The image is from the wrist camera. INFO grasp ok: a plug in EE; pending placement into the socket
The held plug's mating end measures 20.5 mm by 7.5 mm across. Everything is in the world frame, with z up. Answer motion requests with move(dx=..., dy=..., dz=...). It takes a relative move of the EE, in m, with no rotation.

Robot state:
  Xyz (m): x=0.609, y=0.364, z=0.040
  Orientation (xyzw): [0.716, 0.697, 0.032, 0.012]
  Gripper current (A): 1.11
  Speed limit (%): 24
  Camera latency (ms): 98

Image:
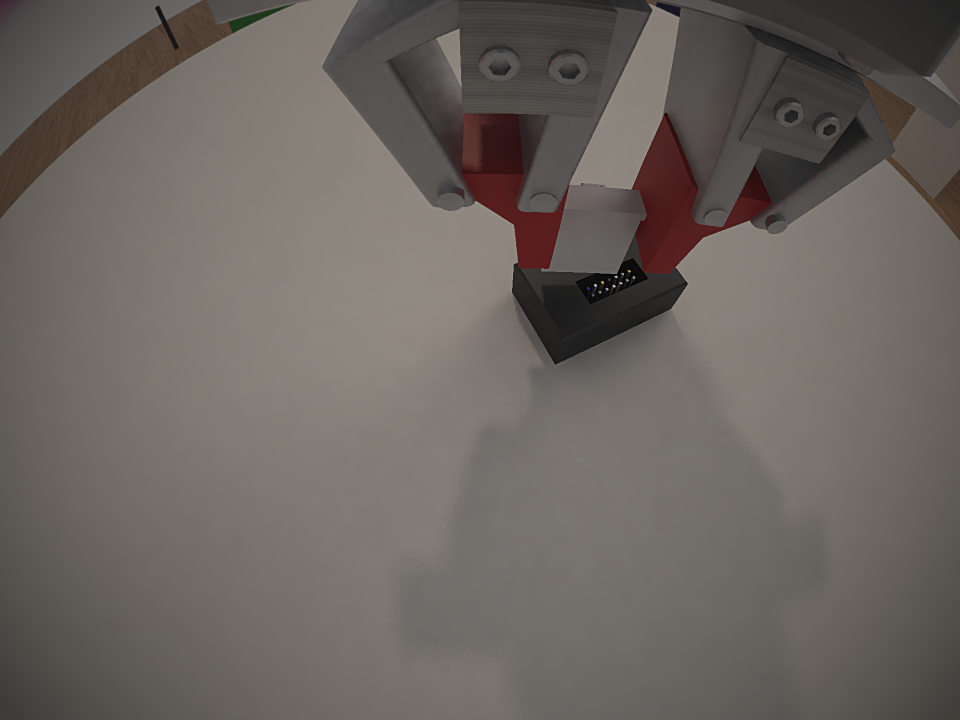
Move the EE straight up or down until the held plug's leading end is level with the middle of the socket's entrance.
move(dx=0.000, dy=0.000, dz=-0.008)
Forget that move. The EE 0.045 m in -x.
move(dx=-0.045, dy=0.000, dz=0.000)
